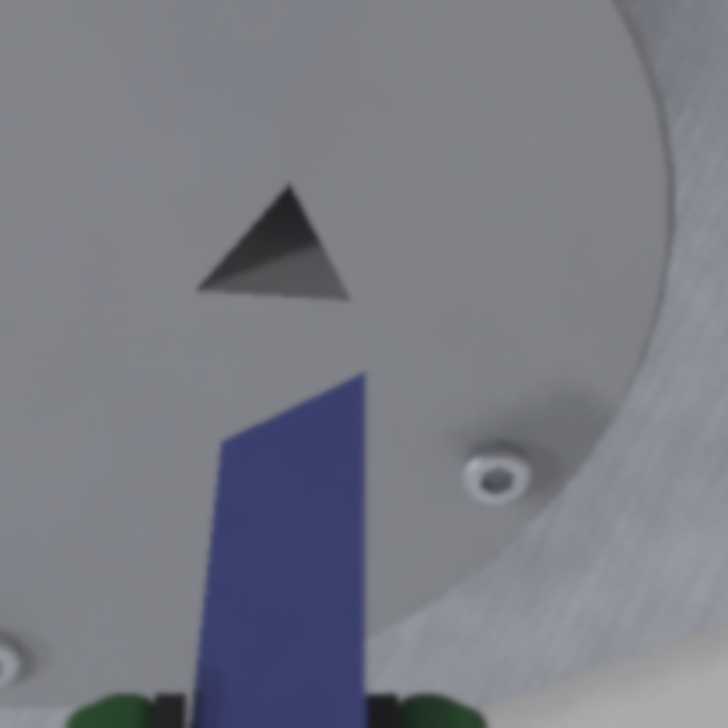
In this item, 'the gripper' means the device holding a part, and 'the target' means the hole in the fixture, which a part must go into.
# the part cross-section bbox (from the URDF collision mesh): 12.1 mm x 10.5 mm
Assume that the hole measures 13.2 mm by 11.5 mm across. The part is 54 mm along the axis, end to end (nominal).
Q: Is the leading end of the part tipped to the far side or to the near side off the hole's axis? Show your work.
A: If it were straight, the part would be seen about 43° from end-on
It's seen about 34° from end-on
Its rear end leans 43 - 34 = 9° to the near side, so its leading end points to the far side
=> Far side
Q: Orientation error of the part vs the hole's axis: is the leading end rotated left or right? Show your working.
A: Leading end at x=316, y=443
20 mm back along its center line: x=309, y=629
If it were straight, that would be at x=337, y=667
The difference has a component of 24.3 px left
At about 15.64 px/mm, that's 24.3 / 15.64 = 1.6 mm
Its rear end leans asin(1.6 / 20) = 5° that way, so its leading end points right
=> Right
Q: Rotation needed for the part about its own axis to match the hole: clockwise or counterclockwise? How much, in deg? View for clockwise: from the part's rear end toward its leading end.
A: 24 deg counterclockwise
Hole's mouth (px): x=278, y=258
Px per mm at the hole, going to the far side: 9.9
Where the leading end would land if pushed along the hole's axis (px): x=299, y=258
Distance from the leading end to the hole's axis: 1.7 mm
